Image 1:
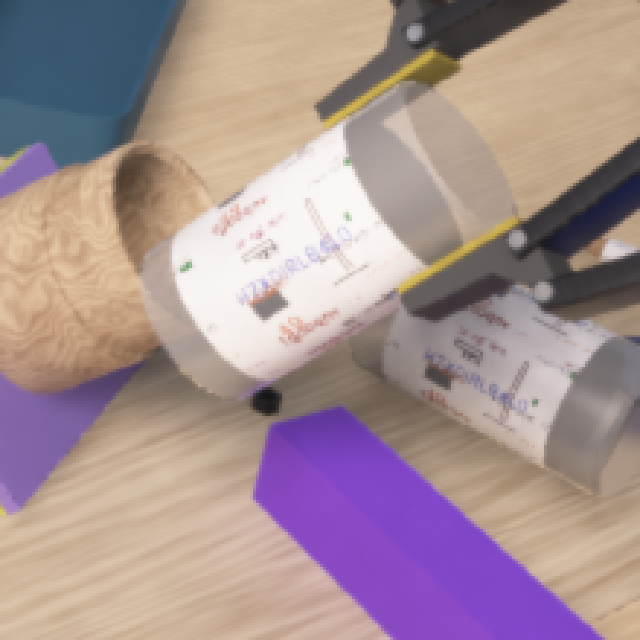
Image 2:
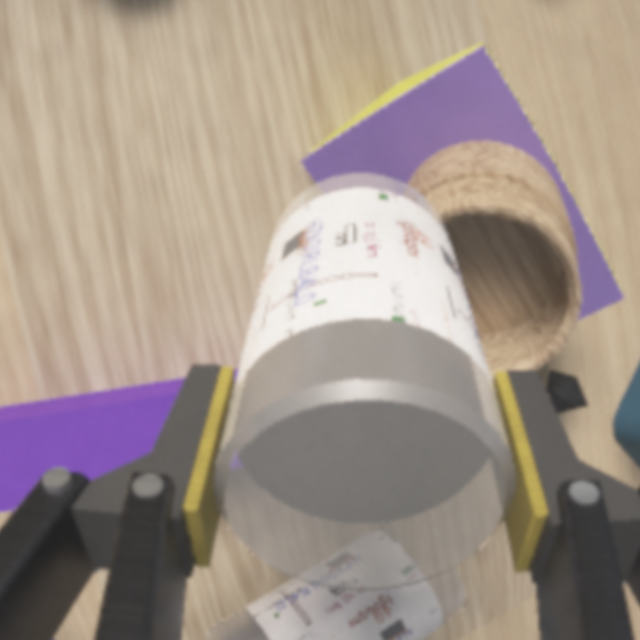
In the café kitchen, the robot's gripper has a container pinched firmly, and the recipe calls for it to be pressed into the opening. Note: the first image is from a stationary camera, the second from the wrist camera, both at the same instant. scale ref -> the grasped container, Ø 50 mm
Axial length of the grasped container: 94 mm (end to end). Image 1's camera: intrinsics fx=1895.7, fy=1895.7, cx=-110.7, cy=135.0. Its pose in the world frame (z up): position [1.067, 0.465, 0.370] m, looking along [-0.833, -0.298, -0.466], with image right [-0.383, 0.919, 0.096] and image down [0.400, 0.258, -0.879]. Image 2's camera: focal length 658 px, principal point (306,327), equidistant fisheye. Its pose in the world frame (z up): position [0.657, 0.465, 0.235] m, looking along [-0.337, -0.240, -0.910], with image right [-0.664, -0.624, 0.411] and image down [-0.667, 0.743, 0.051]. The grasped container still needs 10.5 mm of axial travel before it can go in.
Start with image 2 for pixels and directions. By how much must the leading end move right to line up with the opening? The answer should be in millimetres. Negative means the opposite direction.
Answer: 37.2
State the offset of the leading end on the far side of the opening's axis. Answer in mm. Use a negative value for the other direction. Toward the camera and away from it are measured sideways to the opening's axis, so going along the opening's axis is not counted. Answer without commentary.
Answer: -12.9
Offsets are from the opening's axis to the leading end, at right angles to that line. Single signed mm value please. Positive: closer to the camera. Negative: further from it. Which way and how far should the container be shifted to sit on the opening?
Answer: -12.9
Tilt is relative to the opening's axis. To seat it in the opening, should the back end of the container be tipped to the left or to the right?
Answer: left
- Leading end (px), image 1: (194,325)
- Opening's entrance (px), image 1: (174,232)
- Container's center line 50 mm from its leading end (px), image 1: (330,239)
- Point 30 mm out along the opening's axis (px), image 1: (254,197)
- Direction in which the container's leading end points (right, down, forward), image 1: [-0.67, 0.53, 0.53]
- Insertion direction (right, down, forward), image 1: [-0.70, 0.37, 0.61]
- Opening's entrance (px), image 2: (482,300)
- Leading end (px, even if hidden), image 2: (360,255)
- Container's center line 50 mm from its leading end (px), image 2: (362,357)
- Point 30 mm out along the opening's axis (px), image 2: (481,356)
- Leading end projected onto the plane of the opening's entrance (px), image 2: (366,240)
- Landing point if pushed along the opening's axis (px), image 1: (165,336)
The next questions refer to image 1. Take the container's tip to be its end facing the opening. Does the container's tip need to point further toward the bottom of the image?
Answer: No
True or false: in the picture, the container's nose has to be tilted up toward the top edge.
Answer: True
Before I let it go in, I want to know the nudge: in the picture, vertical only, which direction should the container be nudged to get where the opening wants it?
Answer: Up
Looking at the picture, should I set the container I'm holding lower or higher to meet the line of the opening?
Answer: higher
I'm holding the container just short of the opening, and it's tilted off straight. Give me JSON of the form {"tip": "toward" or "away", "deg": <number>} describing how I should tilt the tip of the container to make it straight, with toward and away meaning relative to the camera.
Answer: {"tip": "away", "deg": 4}
